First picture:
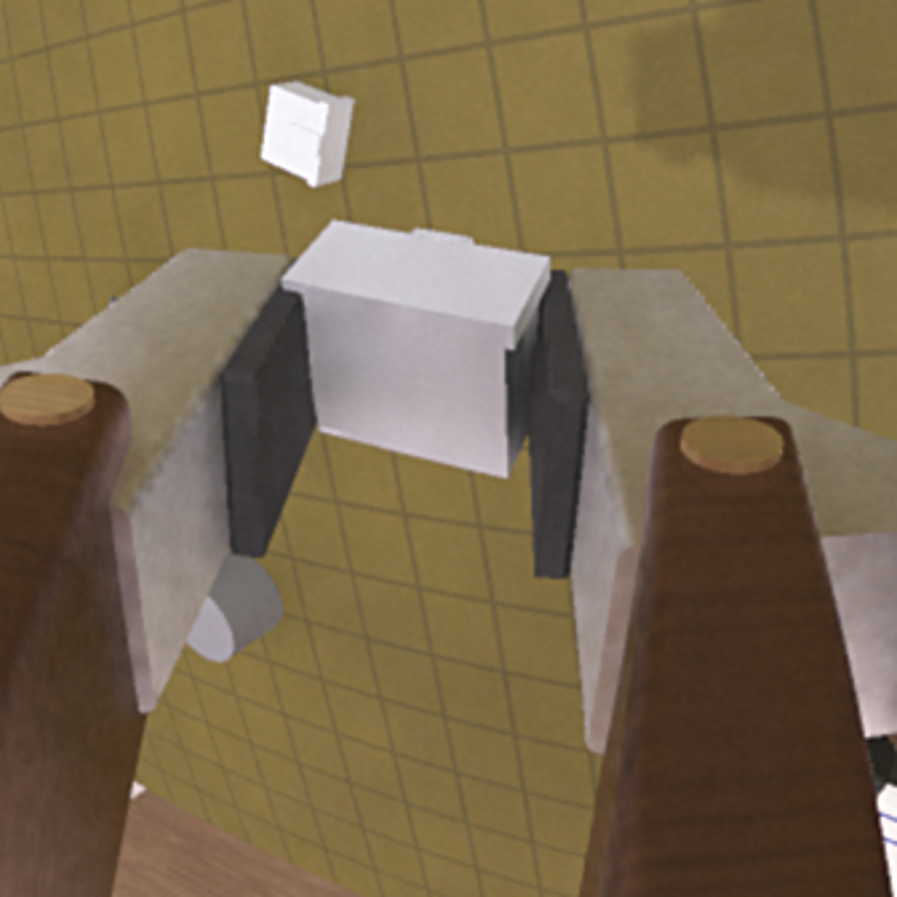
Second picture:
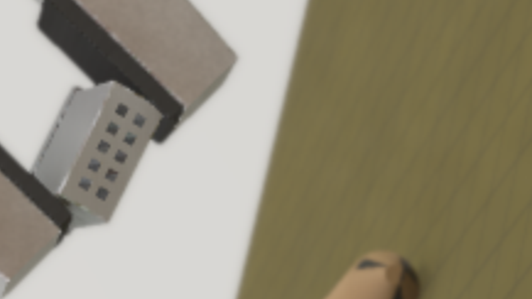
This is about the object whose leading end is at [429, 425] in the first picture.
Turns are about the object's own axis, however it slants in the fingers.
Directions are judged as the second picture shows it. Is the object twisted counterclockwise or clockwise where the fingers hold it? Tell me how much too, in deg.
18 degrees counterclockwise

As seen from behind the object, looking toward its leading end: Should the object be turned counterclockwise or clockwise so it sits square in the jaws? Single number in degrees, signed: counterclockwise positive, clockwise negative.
+18
